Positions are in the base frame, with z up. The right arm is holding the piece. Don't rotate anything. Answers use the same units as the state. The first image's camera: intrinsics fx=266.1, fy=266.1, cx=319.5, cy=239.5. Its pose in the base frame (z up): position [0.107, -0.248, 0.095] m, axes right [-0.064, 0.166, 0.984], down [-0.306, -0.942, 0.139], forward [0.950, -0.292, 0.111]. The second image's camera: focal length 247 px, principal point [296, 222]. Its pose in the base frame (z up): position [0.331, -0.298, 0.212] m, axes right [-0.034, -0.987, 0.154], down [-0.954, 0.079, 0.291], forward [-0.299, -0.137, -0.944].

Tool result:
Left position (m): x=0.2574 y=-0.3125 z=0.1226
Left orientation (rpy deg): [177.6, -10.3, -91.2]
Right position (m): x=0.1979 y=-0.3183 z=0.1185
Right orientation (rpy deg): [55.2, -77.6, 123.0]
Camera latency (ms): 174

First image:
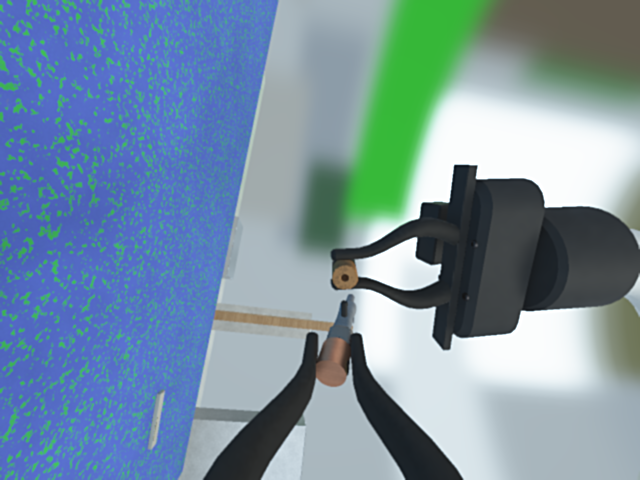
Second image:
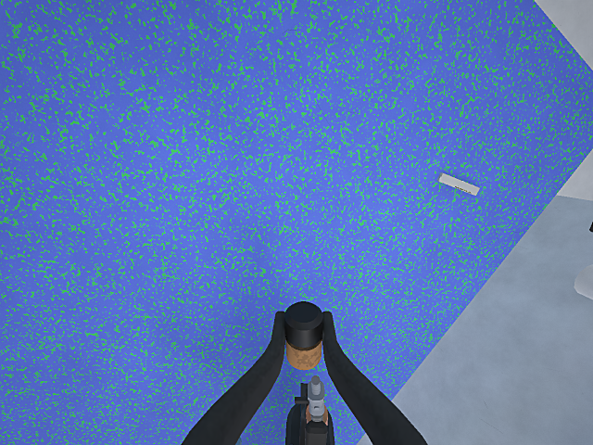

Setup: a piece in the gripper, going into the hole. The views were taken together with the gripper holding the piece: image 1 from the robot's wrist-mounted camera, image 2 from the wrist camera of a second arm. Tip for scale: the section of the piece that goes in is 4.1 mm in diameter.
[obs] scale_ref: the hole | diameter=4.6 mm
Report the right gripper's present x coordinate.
0.1979

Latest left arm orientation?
[177.6, -10.3, -91.2]
